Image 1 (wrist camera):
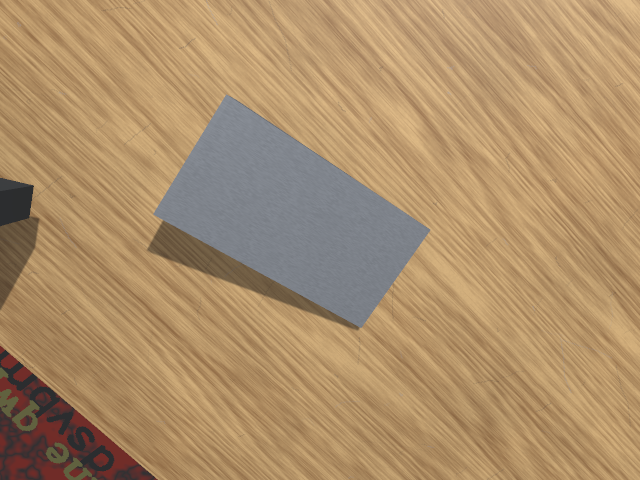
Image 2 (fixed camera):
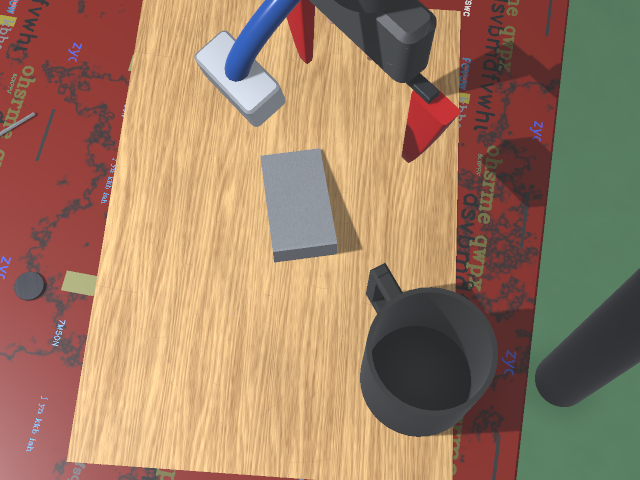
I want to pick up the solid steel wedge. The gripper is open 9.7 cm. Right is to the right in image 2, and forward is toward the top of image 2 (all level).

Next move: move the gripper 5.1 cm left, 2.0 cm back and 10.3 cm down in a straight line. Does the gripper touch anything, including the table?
Yes
